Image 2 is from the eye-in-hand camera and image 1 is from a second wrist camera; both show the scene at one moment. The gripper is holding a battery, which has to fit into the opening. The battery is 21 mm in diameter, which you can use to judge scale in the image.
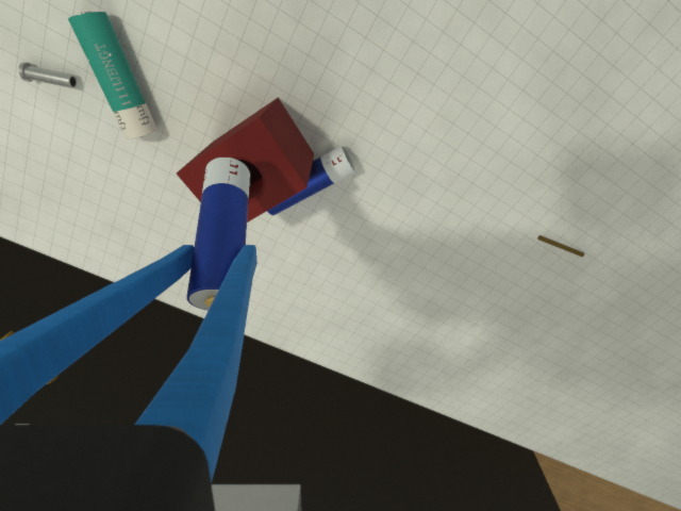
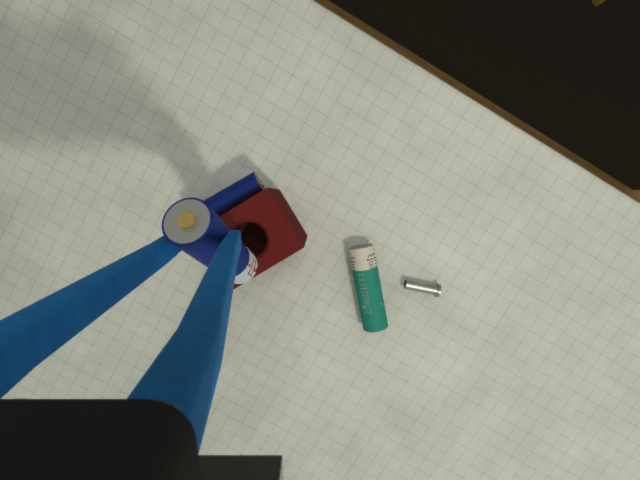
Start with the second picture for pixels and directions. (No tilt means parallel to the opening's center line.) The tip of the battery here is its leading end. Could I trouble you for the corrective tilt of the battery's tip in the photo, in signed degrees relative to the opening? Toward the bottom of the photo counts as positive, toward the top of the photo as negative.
-26°

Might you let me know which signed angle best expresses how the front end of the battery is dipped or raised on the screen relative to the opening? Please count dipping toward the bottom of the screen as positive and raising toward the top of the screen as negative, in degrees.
+26°

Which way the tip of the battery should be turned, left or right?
It should be turned to the left.

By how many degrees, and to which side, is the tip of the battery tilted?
5° to the right

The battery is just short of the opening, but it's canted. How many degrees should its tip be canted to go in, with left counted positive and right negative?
+5°

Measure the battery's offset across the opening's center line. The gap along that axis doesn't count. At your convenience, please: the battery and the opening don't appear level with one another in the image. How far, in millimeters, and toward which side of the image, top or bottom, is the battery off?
Toward the bottom, 12.5 mm

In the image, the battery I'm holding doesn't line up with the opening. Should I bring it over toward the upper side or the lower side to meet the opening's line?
upper
